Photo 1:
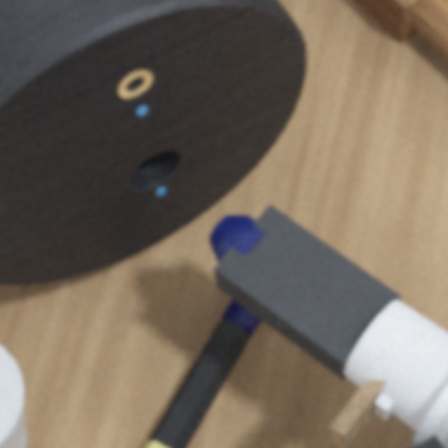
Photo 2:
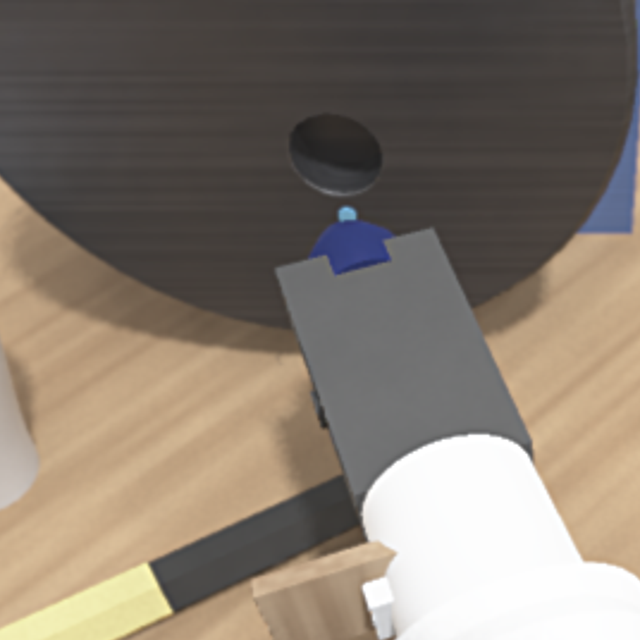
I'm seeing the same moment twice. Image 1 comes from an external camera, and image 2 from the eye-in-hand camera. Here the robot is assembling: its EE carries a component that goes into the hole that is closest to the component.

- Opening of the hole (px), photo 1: (155, 170)
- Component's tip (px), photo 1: (219, 228)
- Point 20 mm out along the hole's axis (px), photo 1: (208, 253)
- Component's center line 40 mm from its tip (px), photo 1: (401, 359)
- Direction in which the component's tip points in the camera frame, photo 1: [-0.78, -0.56, 0.29]
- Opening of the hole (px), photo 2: (335, 156)
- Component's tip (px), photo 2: (347, 245)
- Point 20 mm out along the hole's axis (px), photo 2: (314, 280)
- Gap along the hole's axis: 18.1 mm
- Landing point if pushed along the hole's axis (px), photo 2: (364, 133)
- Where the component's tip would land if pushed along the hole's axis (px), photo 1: (171, 153)

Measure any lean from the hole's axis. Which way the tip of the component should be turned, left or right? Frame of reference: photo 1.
It should be turned to the right.

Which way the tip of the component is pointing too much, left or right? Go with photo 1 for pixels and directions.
It points too much to the left.

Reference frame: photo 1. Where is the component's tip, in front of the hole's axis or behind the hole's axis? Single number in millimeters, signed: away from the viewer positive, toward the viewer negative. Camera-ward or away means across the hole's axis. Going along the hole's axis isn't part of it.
-2.3

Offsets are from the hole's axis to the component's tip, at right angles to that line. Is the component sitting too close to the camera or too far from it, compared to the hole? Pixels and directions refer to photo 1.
Too close

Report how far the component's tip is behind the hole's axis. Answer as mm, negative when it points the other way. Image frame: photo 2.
-4.0

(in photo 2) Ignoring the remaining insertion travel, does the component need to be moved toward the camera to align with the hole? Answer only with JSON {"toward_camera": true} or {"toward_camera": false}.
{"toward_camera": false}
